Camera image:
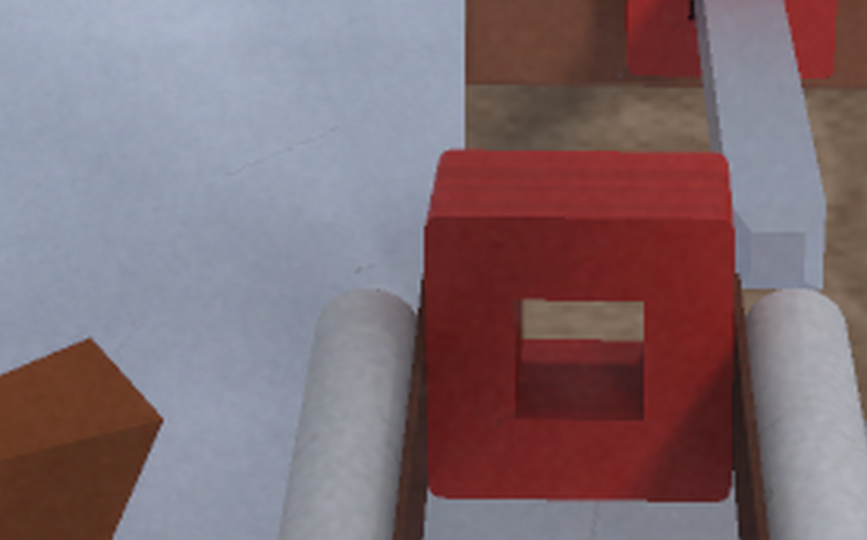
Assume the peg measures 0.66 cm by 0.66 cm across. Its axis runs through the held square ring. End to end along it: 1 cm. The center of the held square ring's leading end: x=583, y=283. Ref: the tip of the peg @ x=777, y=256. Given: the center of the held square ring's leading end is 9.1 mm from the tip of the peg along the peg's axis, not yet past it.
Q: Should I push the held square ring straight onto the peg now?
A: No. Swing the held square ring's rear end 3.3° away from the viewer, pivoting on its leading end. Move the held square ring 13 mm to the right and 4 mm away from the viewer. Then push it straight on.
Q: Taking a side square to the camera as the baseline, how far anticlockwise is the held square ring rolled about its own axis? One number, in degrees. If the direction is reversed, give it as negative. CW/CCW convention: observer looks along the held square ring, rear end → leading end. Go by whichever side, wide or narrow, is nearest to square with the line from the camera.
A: +2.9
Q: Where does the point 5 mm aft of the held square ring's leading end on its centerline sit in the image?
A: x=581, y=321
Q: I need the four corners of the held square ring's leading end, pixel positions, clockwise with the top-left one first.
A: x=438, y=147, x=729, y=150, x=725, y=417, x=441, y=413
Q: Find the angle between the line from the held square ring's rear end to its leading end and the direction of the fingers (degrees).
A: 7.4°
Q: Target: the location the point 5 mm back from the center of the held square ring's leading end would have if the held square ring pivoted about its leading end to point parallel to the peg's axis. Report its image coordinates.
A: x=583, y=325
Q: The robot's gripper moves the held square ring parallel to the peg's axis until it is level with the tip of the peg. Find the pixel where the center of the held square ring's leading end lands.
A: x=583, y=214
